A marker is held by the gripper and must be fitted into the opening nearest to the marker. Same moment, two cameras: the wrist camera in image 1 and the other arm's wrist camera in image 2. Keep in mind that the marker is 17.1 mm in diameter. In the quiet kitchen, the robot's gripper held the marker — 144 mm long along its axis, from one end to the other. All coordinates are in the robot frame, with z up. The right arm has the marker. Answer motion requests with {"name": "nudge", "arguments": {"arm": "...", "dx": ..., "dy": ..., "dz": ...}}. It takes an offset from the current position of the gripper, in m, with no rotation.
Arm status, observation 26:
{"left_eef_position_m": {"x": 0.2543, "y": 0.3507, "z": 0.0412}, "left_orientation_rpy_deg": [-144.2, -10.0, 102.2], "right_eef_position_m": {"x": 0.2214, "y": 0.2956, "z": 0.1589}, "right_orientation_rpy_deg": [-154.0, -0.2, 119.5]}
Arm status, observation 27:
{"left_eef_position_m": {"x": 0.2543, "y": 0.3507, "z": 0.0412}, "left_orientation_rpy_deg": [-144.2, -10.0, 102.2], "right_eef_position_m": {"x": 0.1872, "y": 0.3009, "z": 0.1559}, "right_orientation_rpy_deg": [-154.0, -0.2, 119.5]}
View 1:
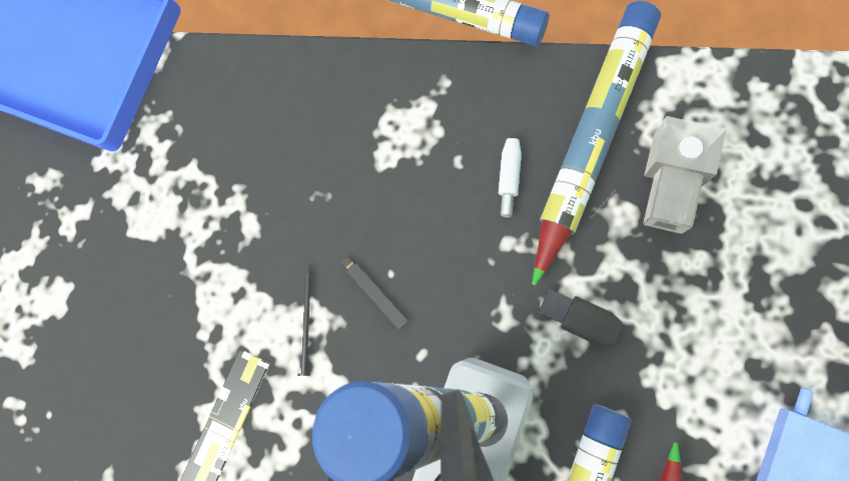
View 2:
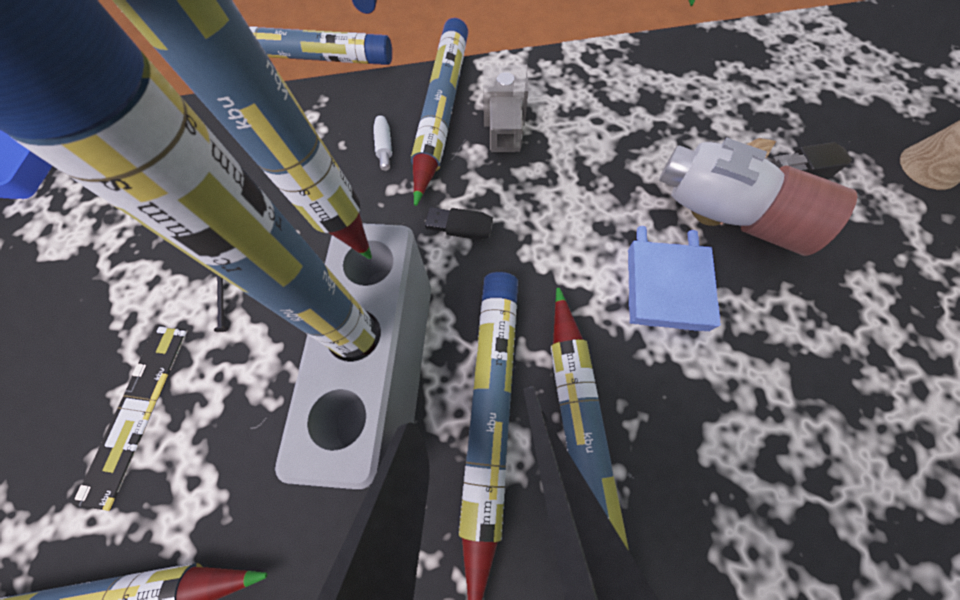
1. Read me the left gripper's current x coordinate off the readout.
0.2543 m
